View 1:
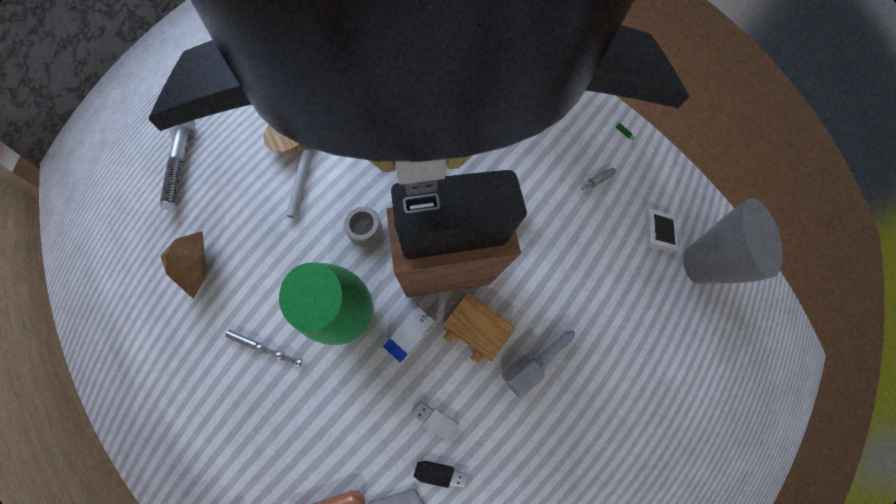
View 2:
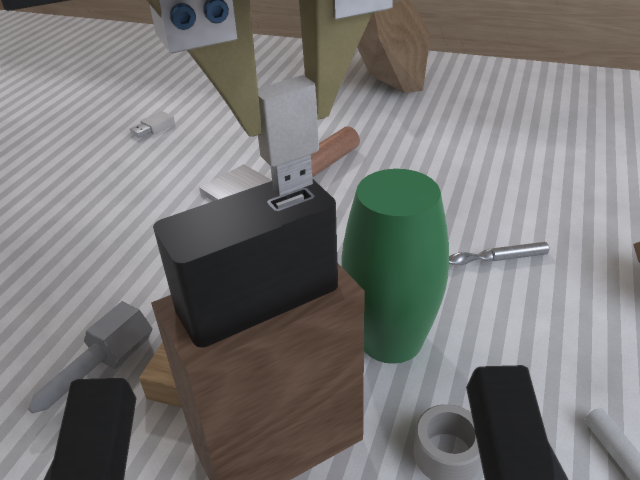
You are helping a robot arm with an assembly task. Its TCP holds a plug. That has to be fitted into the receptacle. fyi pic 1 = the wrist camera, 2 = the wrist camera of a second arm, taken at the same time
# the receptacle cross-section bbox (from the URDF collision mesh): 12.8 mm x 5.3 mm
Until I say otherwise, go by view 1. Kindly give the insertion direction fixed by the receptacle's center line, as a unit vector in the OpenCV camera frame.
[-0.05, 0.28, 0.96]

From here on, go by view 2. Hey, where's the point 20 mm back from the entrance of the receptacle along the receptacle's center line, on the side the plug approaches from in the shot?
[286, 145]

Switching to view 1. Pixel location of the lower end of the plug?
[421, 188]

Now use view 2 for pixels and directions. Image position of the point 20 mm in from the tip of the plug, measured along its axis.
[287, 130]

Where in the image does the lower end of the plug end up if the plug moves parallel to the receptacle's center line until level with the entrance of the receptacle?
[294, 204]

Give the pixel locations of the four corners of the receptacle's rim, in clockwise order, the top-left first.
[269, 201], [304, 189], [312, 196], [277, 209]

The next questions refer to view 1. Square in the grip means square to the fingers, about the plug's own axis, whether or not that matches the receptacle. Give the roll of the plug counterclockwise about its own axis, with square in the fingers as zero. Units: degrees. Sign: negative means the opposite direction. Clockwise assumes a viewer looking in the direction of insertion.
6

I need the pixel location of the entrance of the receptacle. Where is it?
[421, 203]

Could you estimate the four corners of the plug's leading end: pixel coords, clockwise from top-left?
[405, 185], [435, 181], [437, 191], [406, 195]

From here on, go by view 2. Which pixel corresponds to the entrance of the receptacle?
[291, 199]

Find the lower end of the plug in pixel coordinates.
[293, 187]

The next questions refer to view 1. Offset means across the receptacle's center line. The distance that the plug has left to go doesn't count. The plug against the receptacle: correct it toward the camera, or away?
toward the camera

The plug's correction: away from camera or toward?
Toward the camera.

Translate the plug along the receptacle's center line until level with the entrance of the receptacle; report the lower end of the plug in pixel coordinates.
[421, 195]

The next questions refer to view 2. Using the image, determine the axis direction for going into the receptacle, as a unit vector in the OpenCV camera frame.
[0.04, 0.78, 0.63]

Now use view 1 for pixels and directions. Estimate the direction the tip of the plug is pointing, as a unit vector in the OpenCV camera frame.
[-0.07, 0.28, 0.96]

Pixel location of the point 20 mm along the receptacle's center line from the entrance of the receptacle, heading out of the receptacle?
[420, 179]

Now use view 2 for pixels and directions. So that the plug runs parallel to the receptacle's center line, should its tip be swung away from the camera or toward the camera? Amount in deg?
0 degrees

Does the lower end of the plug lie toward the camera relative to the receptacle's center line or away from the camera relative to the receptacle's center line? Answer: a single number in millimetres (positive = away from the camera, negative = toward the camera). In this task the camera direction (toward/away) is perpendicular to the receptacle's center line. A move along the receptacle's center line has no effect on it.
-3.2

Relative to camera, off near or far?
Near
